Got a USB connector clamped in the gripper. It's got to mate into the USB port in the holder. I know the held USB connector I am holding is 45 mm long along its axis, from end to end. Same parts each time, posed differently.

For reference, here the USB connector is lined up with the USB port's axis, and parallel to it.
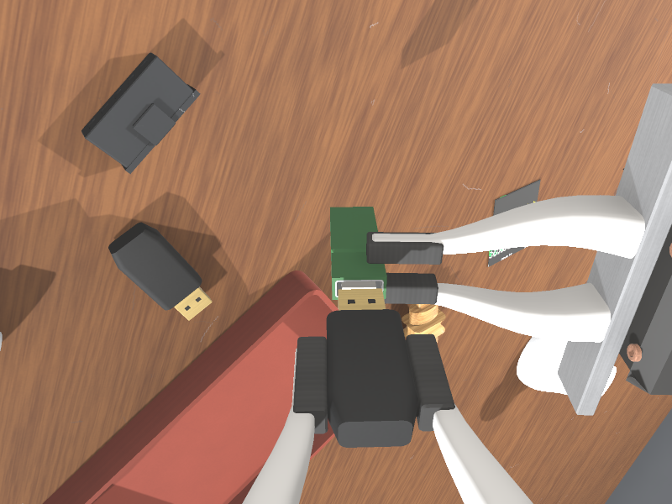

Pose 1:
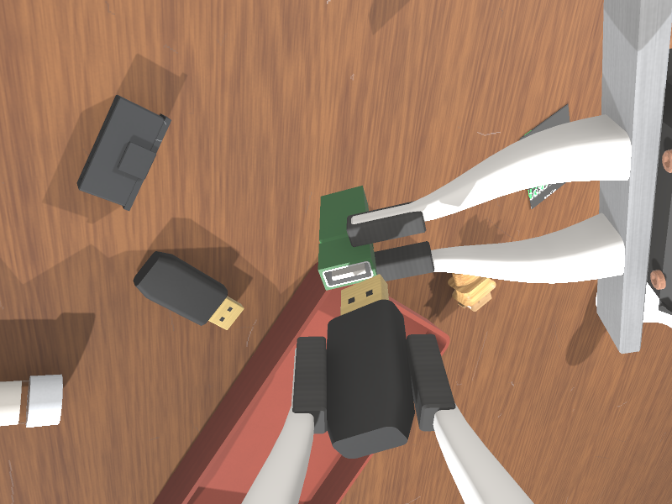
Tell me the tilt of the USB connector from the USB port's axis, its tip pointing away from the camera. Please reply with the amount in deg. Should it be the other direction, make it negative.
-5
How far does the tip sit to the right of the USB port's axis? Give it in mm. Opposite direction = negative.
4
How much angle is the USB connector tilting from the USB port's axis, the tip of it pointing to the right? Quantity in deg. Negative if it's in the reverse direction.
2
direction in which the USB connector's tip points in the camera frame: [0.02, -0.64, 0.77]

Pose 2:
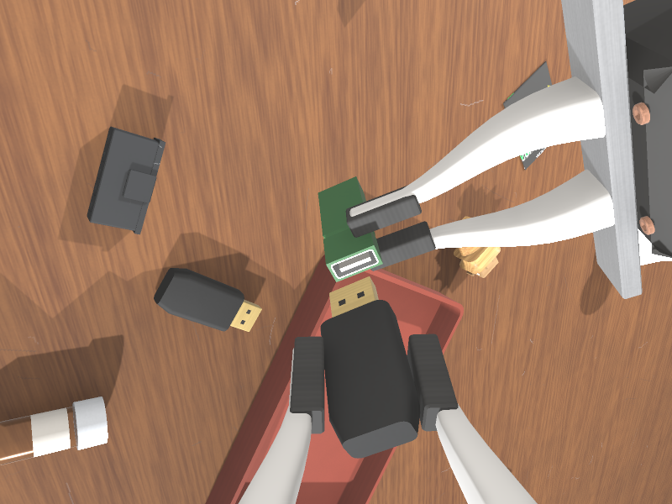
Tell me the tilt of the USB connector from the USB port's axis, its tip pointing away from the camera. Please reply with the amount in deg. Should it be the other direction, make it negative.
-1
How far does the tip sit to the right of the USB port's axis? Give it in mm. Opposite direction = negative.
-2
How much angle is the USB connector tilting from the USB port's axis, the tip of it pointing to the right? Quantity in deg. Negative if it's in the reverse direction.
0
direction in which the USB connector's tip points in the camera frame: [-0.10, -0.60, 0.79]

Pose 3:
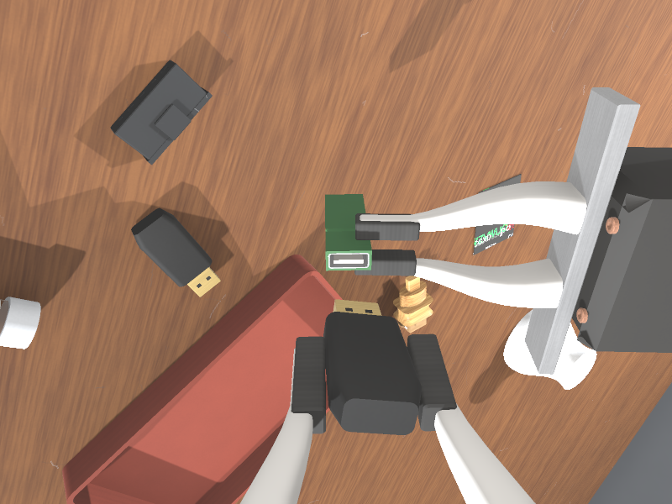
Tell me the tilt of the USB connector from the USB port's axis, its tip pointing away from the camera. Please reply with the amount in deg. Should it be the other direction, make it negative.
11
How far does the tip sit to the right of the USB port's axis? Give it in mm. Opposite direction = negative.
1
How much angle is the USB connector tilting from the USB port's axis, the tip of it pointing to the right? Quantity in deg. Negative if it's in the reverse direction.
-3
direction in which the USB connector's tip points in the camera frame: [-0.07, -0.36, 0.93]

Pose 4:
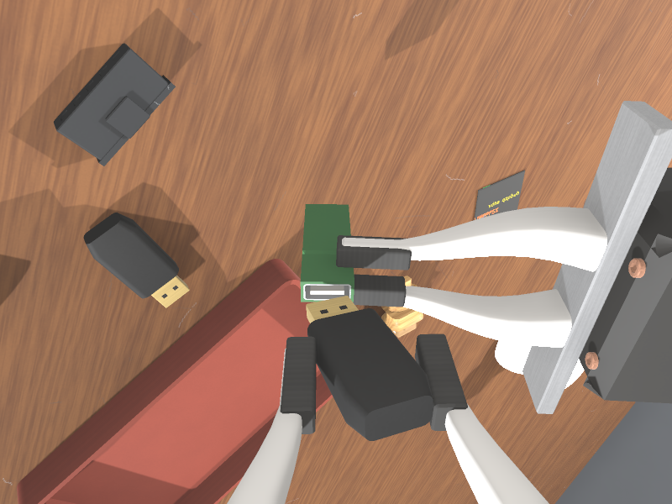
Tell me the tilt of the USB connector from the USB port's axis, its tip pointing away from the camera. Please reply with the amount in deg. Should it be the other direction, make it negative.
12
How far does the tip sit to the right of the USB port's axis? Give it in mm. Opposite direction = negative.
0
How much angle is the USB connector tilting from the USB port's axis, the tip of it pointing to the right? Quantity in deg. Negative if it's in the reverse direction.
-18
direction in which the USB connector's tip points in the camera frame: [-0.33, -0.39, 0.86]
